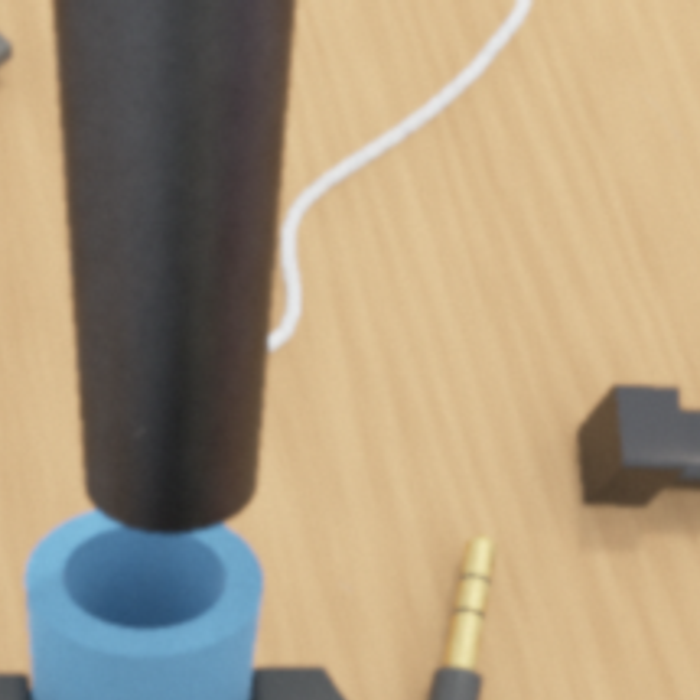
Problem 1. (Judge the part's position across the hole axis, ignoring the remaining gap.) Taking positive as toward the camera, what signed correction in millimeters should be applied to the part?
-1 mm
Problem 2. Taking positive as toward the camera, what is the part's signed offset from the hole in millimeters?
+1 mm
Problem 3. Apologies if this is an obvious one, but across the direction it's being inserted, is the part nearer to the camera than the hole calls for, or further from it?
nearer
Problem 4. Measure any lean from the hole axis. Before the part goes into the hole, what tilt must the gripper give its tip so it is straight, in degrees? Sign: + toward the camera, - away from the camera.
+2°
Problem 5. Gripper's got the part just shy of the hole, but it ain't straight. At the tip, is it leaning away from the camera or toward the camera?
Away
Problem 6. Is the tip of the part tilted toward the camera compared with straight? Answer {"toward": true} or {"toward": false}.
{"toward": false}
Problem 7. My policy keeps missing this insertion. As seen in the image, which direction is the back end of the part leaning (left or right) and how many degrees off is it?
Left, 2 degrees
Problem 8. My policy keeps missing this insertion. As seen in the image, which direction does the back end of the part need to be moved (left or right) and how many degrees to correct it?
Right, 2 degrees
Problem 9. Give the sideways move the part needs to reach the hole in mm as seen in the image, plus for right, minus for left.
-2 mm
